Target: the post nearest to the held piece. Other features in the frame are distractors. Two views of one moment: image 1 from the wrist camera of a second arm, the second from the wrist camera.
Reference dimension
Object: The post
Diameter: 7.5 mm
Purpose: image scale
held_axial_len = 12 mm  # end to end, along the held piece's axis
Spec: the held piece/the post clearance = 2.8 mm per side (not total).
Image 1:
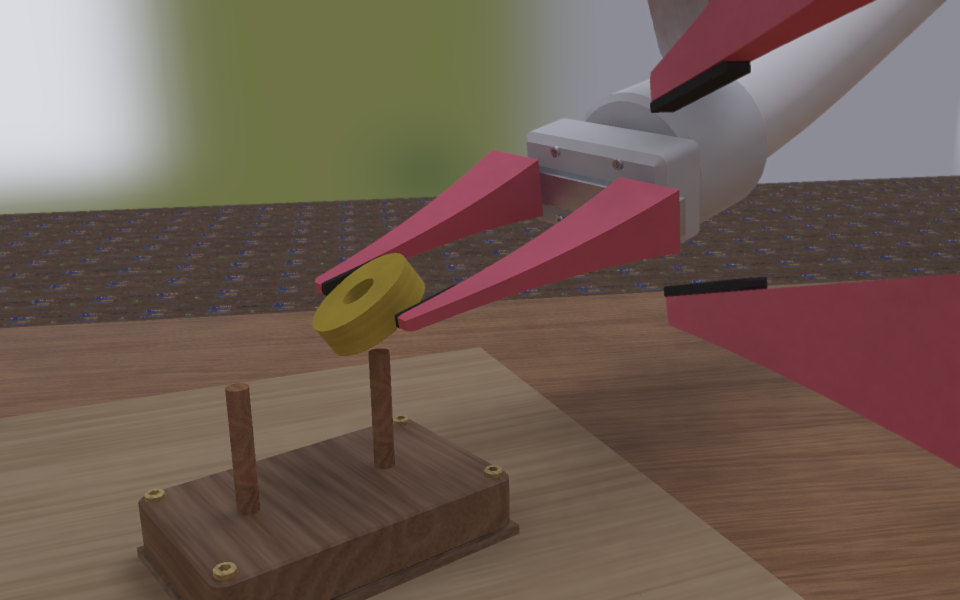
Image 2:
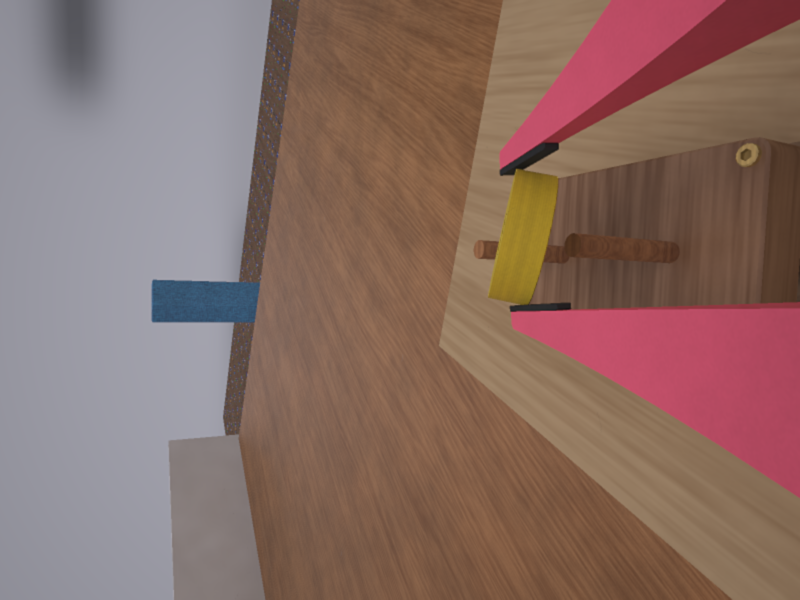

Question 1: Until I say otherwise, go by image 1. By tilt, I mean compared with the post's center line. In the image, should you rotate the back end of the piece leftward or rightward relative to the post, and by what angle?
Rightward, 34°

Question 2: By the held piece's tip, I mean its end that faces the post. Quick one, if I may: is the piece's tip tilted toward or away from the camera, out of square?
Away

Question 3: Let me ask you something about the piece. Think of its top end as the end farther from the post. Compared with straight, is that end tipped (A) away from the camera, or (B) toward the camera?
B

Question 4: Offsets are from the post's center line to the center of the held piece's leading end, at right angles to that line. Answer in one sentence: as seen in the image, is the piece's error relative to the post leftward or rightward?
Its error is rightward.

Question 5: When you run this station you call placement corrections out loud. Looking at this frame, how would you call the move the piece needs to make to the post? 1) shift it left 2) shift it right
1
